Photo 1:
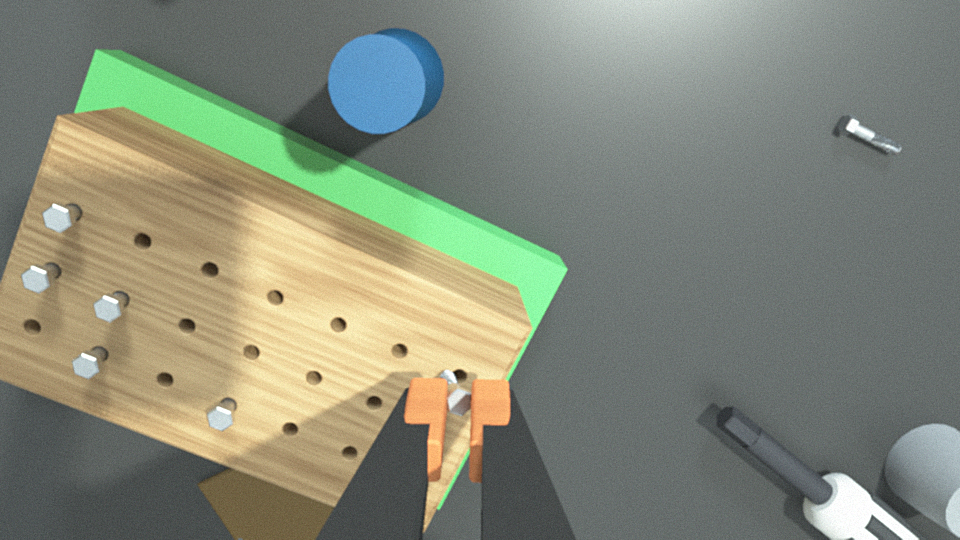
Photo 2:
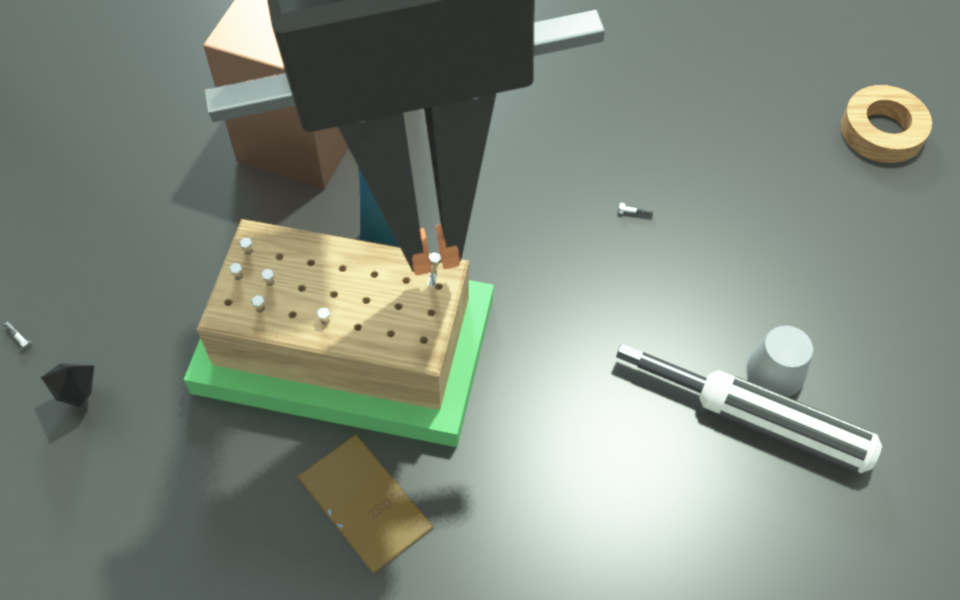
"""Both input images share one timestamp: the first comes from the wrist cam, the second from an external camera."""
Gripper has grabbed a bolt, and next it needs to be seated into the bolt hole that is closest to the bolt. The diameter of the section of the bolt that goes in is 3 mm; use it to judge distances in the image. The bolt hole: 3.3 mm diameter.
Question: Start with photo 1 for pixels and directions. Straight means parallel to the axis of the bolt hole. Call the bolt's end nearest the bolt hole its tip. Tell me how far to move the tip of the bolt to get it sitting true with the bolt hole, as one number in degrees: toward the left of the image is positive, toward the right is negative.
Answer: -8°
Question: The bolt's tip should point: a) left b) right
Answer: b
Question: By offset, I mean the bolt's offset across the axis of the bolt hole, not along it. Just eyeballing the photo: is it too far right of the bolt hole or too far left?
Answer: It's too far left.
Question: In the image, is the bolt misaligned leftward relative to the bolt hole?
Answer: Yes
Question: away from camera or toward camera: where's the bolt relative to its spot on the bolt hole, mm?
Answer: toward camera, 0.8 mm
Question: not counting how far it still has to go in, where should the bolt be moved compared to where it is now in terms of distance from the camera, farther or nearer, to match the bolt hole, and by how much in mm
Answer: farther, 0.8 mm
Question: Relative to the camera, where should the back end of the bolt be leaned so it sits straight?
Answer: Away from the camera
